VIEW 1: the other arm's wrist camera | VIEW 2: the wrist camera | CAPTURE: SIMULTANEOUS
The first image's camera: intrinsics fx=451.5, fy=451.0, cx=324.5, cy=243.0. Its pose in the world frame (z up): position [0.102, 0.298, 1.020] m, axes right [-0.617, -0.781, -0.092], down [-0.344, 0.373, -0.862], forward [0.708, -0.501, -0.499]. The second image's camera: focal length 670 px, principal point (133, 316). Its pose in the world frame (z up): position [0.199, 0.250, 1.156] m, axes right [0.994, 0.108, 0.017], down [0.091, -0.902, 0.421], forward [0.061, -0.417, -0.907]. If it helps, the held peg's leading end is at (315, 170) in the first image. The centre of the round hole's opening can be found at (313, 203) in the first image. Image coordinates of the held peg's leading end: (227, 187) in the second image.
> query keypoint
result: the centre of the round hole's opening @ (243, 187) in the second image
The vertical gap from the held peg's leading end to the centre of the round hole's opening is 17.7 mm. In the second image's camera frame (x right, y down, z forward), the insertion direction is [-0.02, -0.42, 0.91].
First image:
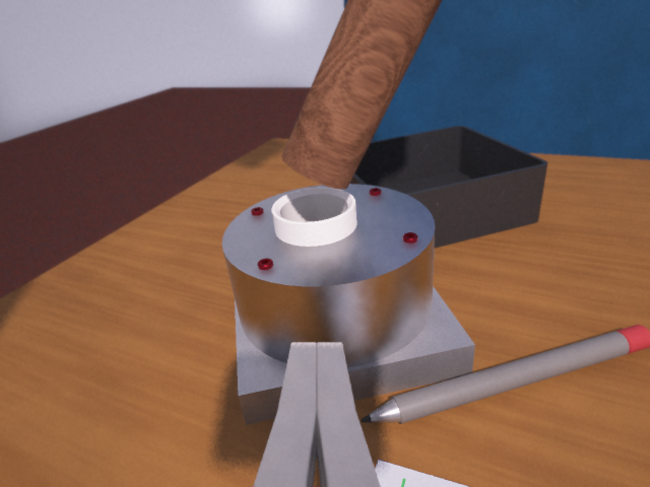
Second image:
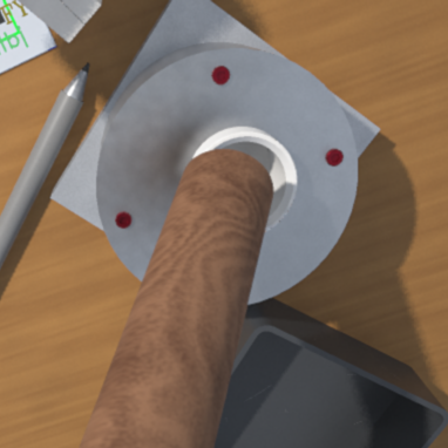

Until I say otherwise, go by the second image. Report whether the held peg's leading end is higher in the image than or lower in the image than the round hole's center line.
higher
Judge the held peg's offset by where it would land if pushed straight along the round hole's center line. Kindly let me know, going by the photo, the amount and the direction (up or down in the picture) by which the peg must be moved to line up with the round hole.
Down, 4 mm
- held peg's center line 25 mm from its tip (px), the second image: (209, 244)
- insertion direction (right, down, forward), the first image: [0.09, 0.86, 0.50]
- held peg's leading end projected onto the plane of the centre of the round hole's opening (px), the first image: (319, 212)
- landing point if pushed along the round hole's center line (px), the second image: (219, 174)
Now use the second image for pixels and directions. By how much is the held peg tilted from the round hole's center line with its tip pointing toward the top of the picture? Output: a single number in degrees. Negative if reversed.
25
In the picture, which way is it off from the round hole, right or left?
left
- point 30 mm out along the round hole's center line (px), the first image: (305, 133)
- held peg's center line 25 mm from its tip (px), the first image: (343, 109)
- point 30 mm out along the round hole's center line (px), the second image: (261, 213)
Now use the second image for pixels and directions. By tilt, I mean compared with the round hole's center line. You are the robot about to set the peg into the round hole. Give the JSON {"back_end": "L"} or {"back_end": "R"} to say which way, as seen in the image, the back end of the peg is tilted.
{"back_end": "L"}
